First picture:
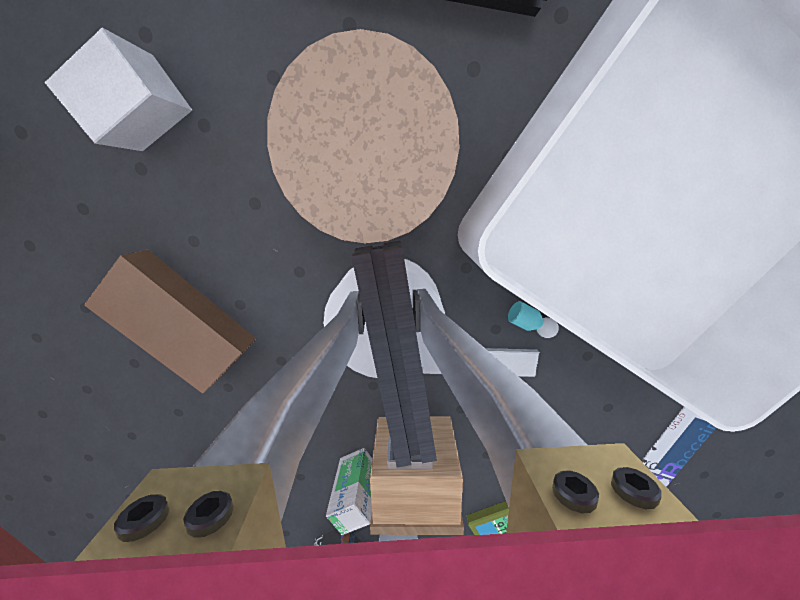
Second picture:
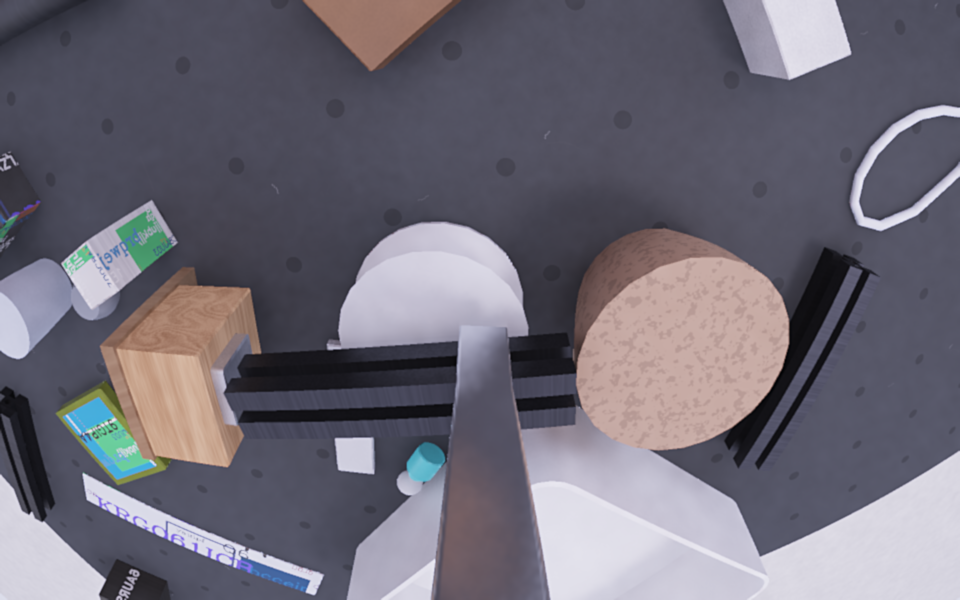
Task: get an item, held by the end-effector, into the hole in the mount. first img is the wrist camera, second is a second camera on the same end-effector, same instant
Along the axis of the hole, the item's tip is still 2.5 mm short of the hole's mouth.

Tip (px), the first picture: (415, 448)
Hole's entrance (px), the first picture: (409, 444)
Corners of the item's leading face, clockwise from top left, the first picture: (395, 438), (431, 432), (437, 461), (396, 467)
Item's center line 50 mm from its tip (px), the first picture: (399, 365)
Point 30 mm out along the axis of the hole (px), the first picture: (409, 397)
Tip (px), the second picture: (244, 396)
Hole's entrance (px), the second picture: (242, 379)
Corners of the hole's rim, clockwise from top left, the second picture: (247, 337), (257, 385), (237, 422), (224, 371)
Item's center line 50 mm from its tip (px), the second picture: (388, 391)
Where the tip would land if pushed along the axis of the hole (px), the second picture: (237, 395)
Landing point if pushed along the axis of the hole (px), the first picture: (415, 452)
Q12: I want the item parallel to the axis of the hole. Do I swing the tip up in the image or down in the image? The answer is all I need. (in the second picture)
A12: Up
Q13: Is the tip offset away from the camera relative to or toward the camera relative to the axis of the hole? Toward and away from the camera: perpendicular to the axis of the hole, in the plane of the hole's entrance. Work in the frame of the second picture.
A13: Toward
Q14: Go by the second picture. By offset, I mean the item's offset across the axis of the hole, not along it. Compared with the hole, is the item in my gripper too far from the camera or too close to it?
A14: It's too close to the camera.
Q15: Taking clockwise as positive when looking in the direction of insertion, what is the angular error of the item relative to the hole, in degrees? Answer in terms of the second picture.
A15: -3.8°
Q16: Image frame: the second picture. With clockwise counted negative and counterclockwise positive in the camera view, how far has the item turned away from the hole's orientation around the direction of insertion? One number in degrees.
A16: +3.8°
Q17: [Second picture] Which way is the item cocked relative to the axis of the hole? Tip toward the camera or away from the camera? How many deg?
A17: Away, 5.4°
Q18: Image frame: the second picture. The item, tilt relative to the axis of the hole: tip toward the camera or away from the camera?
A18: Away
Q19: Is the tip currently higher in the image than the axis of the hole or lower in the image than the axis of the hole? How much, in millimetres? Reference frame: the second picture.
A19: Lower, 5.6 mm
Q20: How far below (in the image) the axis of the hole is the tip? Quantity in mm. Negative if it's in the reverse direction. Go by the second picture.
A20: 5.6
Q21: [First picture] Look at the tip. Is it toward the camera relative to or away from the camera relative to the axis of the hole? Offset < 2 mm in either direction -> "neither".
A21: Toward
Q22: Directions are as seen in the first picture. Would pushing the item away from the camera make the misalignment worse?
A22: No
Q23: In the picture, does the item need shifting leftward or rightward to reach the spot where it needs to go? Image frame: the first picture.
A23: It needs shifting leftward.
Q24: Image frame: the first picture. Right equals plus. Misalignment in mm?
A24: 2.7 mm
